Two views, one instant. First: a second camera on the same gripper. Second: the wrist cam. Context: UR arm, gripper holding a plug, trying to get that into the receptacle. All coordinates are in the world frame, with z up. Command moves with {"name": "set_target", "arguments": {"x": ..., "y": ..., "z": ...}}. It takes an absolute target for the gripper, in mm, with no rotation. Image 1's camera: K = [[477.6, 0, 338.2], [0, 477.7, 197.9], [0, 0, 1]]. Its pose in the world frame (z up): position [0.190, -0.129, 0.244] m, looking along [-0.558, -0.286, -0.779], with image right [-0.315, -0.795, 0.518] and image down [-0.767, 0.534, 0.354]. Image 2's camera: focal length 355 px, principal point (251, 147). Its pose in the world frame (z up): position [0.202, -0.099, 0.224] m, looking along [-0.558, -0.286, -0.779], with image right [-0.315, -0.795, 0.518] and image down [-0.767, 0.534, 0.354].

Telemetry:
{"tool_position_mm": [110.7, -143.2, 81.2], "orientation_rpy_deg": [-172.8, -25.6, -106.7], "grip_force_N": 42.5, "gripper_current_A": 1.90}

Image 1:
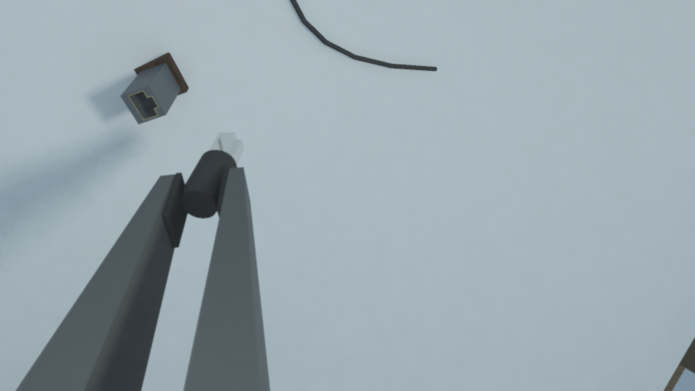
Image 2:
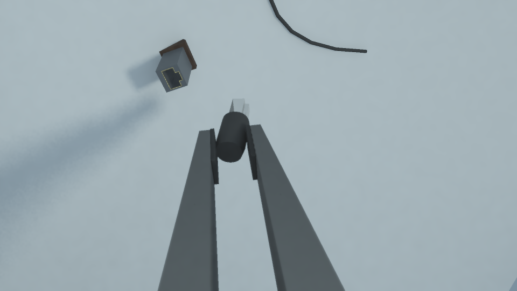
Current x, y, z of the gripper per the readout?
[110.7, -143.2, 81.2]

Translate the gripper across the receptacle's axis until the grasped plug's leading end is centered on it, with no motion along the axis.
{"name": "set_target", "arguments": {"x": 131.2, "y": -113.4, "z": 63.6}}
